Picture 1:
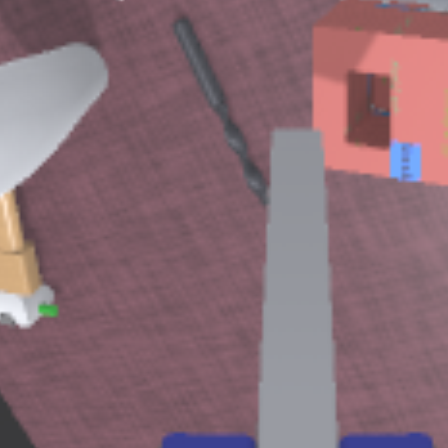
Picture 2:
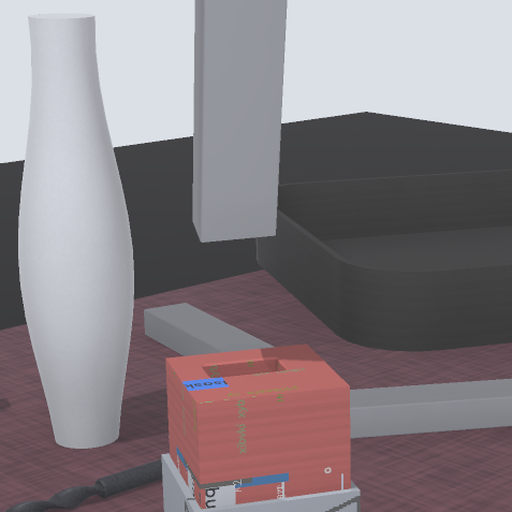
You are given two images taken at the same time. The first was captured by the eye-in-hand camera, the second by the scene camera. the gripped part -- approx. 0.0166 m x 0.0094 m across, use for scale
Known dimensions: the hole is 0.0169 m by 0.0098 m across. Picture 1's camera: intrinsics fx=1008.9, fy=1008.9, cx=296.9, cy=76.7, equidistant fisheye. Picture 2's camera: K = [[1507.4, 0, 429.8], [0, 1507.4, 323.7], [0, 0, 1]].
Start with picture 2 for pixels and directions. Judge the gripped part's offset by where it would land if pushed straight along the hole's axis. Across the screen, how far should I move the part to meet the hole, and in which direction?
1.4 mm to the right
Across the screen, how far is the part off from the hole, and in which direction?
1.4 mm to the left
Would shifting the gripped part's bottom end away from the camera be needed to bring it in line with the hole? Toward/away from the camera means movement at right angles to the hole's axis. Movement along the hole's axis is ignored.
no
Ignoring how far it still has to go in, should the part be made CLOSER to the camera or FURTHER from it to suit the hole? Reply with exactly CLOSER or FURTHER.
CLOSER
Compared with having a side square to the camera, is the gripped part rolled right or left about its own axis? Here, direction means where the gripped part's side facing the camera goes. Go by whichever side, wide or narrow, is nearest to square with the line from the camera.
right
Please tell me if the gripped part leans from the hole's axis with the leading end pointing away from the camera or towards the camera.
away
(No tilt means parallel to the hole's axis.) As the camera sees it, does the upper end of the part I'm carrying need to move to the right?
No
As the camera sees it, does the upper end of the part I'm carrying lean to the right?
Yes
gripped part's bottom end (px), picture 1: [297, 169]
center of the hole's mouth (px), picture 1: [367, 111]
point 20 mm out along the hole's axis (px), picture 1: [339, 149]
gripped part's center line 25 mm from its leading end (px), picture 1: [297, 239]
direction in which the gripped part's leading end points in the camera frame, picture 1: [0.00, -0.39, 0.92]
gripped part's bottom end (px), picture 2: [234, 227]
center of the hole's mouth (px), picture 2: [244, 367]
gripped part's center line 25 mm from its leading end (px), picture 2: [237, 126]
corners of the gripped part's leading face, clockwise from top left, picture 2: [191, 219], [266, 212], [276, 235], [200, 242]
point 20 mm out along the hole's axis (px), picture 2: [242, 279]
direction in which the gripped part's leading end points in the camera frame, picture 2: [-0.10, 0.81, 0.58]
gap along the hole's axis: 30.5 mm
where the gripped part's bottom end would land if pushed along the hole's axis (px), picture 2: [238, 360]
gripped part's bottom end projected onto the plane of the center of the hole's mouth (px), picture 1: [345, 109]
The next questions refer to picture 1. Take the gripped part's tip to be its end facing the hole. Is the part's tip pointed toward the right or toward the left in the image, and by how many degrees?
Toward the left, 20°
